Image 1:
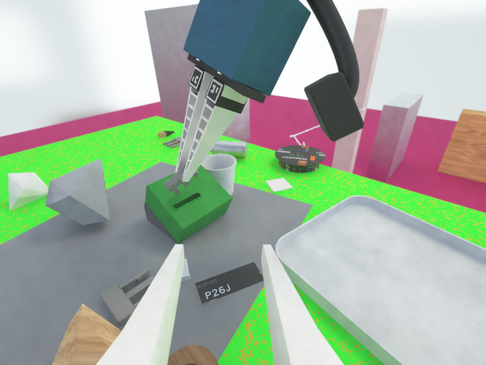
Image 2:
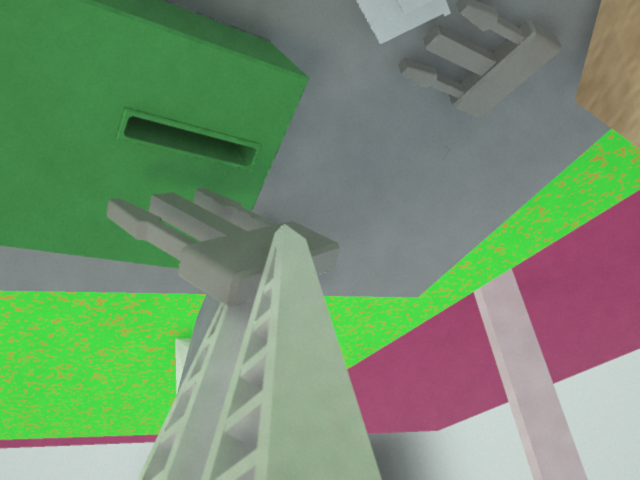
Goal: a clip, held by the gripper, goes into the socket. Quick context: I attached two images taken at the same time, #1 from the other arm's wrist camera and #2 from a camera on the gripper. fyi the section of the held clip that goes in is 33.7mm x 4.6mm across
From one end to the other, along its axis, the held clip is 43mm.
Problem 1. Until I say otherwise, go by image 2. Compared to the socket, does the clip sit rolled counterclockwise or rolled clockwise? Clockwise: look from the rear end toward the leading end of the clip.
Counterclockwise
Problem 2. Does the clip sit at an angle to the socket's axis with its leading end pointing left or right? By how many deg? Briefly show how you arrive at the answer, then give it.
Leading end at (159, 201)
30 mm back along its center line: (248, 249)
If it were straight, that would be at (186, 272)
The difference has a component of 65.6 px right
At about 4.66 px/mm, that's 65.6 / 4.66 = 14.1 mm
Its rear end leans asin(14.1 / 30) = 28° that way, so its leading end points left
Final answer: Left, 28°
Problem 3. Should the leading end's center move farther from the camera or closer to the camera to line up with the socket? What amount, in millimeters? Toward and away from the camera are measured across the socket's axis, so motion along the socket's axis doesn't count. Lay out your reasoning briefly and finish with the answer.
Image 2: leading end at (159, 201), socket at (193, 142)
Image 1: leading end at (186, 184), socket at (187, 200)
Let g be the gap along the axis, d the offset away from image 2's camera, and s the offset to the right in image 2
s ≈ -13.8 mm
In image 2 it looks 8.8 mm out along the axis: 0.47 g + 0.88 d + 0.08 s = 8.8
In image 1 it looks 17.1 mm out along the axis: 0.59 g + 0.01 d - 0.81 s = 17.1
Solving: g = 9.9 mm, d = 5.9 mm
Final answer: Closer, 5.9 mm
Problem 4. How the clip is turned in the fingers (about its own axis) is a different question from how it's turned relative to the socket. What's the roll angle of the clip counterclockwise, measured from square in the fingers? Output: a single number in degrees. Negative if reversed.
8
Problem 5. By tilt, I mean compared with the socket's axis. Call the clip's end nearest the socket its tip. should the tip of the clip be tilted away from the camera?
yes
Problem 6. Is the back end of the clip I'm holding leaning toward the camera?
No.
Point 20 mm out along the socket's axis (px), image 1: (190, 189)
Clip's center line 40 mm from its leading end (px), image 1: (181, 174)
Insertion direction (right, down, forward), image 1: [-0.31, 0.63, 0.71]
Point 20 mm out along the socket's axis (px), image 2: (213, 179)
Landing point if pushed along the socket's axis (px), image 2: (152, 182)
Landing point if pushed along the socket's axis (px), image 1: (185, 189)
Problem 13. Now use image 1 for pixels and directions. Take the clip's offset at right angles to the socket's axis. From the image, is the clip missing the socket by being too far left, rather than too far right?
Yes
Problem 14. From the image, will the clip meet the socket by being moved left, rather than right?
No
